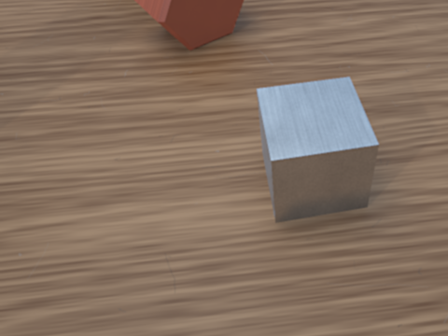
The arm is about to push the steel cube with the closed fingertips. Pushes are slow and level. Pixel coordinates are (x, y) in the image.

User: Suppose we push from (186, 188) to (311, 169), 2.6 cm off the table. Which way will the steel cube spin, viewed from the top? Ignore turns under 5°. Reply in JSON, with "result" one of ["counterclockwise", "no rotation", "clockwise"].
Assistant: {"result": "counterclockwise"}
